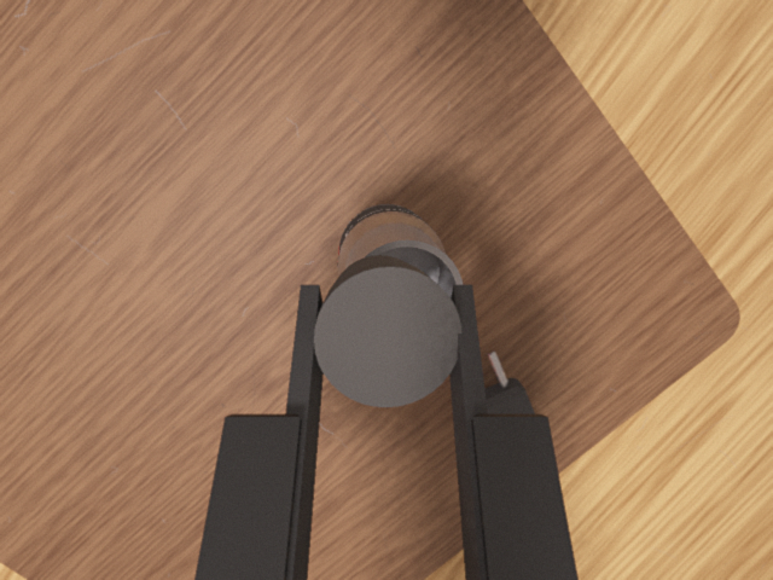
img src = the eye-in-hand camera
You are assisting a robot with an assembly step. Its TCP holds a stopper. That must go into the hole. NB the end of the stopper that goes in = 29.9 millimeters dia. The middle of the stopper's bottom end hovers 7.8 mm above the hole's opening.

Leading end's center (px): [379, 302]
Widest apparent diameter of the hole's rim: 106 px
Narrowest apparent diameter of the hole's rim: 99 px
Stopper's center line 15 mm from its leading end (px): [383, 319]
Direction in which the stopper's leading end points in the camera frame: [-0.08, -0.24, 0.97]
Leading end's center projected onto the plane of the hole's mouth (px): [377, 294]
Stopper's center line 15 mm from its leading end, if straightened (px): [383, 321]

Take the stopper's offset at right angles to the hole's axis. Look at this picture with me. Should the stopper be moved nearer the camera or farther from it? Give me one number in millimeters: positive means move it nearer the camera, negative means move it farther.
-3.8 mm

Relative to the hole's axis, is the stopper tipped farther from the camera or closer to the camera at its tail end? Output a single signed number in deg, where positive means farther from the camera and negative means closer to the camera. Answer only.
-2

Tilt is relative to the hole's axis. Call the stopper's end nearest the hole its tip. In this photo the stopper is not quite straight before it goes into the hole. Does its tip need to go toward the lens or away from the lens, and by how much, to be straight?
Toward the lens, 2°
